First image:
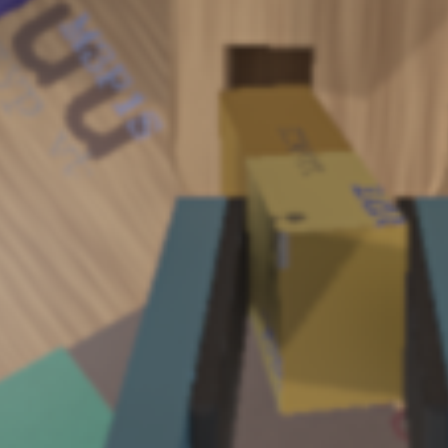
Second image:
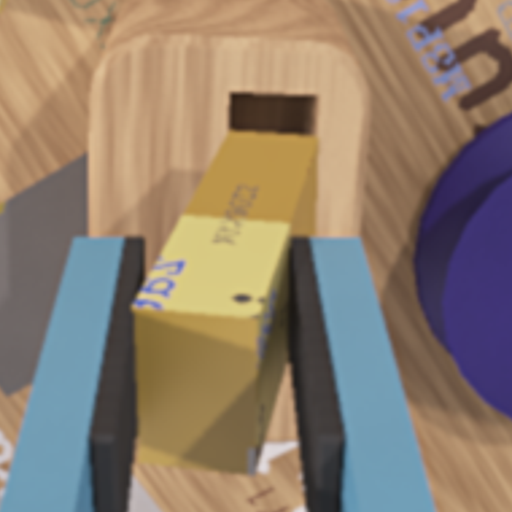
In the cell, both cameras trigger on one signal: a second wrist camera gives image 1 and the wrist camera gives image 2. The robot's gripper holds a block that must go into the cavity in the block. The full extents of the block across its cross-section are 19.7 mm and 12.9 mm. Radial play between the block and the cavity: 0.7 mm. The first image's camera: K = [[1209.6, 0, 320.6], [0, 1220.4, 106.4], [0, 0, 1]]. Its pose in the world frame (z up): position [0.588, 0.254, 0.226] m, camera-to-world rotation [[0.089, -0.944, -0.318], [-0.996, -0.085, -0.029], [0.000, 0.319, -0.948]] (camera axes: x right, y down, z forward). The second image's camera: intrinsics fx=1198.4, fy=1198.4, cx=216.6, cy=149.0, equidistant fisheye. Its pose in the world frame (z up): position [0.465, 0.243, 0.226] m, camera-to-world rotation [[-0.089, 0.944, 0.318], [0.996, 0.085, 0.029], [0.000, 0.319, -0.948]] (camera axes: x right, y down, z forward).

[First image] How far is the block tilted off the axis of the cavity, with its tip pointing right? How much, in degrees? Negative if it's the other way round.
-11
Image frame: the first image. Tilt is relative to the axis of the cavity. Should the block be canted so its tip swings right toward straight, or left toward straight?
Right
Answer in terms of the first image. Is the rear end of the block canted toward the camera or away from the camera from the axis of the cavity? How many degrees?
toward, 4°
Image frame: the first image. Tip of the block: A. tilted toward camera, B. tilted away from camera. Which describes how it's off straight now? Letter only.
B
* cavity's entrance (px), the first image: (266, 110)
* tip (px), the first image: (264, 154)
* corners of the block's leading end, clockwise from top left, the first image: (217, 90), (309, 84), (309, 216), (221, 223)
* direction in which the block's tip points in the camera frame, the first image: [-0.19, -0.27, 0.94]
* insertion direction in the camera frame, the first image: [0.00, -0.32, 0.95]
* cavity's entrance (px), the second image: (270, 156)
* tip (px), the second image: (272, 198)
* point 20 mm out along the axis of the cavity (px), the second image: (276, 202)
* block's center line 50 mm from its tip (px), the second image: (201, 379)
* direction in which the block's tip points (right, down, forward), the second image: [0.19, -0.35, 0.92]
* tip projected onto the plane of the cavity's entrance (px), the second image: (267, 155)
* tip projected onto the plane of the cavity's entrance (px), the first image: (270, 111)
